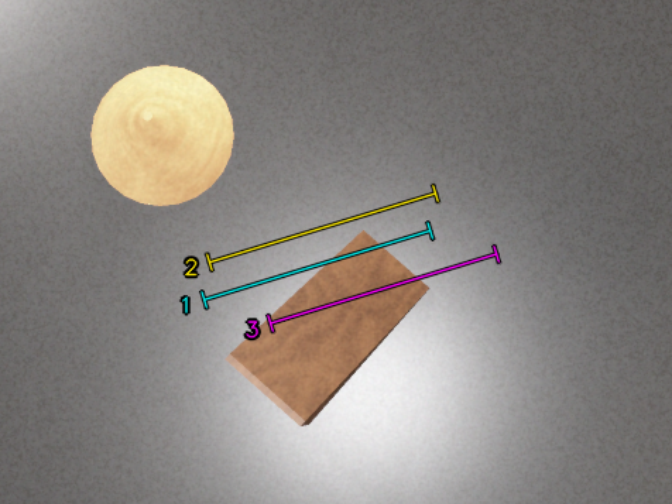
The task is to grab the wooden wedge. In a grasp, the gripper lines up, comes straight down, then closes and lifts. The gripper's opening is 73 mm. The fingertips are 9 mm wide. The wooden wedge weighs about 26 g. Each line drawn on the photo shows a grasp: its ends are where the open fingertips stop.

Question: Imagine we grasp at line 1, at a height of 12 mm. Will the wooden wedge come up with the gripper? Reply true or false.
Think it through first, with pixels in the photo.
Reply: Open fingertips: [204, 299] and [430, 230]
Way in: clear.
The fingers overlap it by 9 mm from their tips.
They meet a corner or a slope.
That's too steep for friction to hold.
Answer: false
